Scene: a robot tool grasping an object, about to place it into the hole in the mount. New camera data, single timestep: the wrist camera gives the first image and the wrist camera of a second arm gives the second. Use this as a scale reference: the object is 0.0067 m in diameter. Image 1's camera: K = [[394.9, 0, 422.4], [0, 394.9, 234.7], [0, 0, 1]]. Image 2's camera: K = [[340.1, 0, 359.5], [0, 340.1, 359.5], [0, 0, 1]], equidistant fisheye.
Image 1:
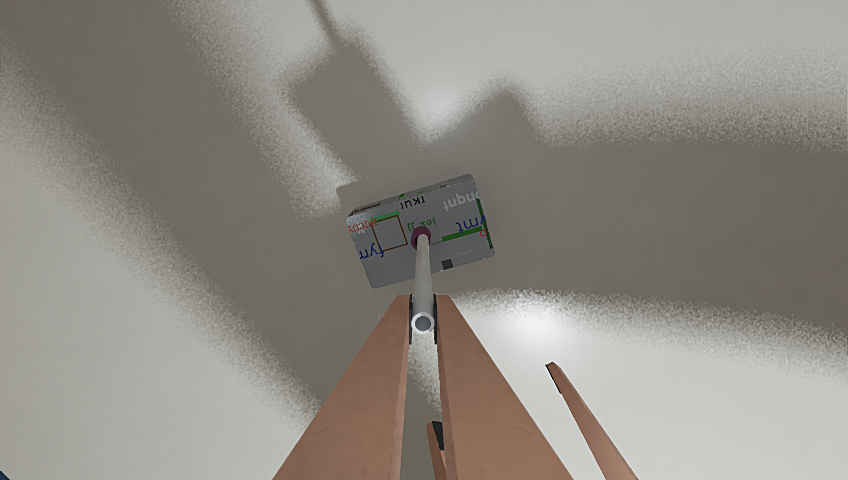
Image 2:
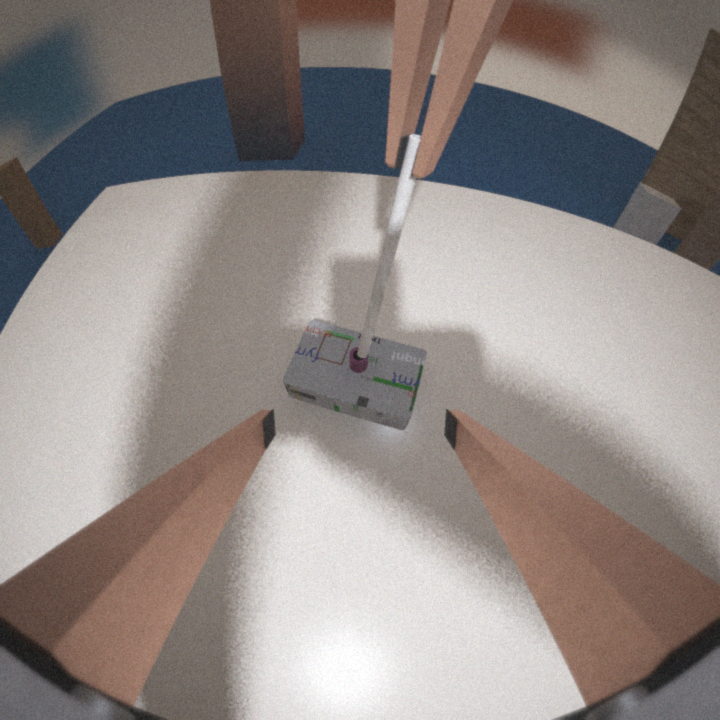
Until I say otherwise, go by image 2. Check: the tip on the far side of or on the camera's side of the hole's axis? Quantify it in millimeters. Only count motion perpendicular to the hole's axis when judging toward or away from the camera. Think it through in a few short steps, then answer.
Image 2: tip at [362, 353], hole at [358, 355]
Image 1: tip at [422, 239], hole at [420, 241]
Let g be the gap along the axis, d the offset away from image 2's camera, and s the offset to the right in image 2
s ≈ 2.3 mm
In image 2 it looks 0.8 mm out along the axis: 0.5 g + 0.86 d - 0.01 s = 0.8
In image 1 it looks -1.6 mm out along the axis: 0.33 g - 0.71 d - 0.63 s = -1.6
Solving: g = 0.7 mm, d = 0.5 mm
Answer: 0.5 mm to the far side
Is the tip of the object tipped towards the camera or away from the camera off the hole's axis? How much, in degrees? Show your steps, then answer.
If it were straight, the object would be seen about 31° from end-on
It's seen about 37° from end-on
Its back end leans 37 - 31 = 6° away from the camera, so its tip points towards the camera
Answer: 6° towards
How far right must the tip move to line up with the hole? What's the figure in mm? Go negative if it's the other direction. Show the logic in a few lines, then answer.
Tip at [362, 353], hole at [358, 355]
Gap along the axis ≈ 0.7 mm
Pushed straight in, it lands at [362, 354]
Its miss has a component of 3.5 px right
Scale that way ≈ 1.54 px/mm
Offset = 3.5 / 1.54 = 2.3 mm
Answer: -2.3
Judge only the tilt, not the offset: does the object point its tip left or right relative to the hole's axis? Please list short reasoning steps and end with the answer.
Tip at [362, 353]
50 mm back along its center line: [376, 299]
If it were straight, that would be at [365, 305]
The difference has a component of 11.3 px right
At about 1.89 px/mm, that's 11.3 / 1.89 = 6.0 mm
Its back end leans asin(6.0 / 50) = 7° that way, so its tip points left
Answer: left
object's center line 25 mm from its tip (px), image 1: [422, 246]
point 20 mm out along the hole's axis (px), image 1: [418, 252]
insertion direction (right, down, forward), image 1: [0.05, -0.31, 0.95]
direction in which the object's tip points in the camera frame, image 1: [0.00, -0.16, 0.99]
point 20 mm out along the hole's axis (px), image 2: [359, 338]
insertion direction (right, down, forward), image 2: [-0.02, 0.49, 0.87]
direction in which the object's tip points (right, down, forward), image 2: [-0.14, 0.57, 0.81]
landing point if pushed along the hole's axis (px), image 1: [422, 238]
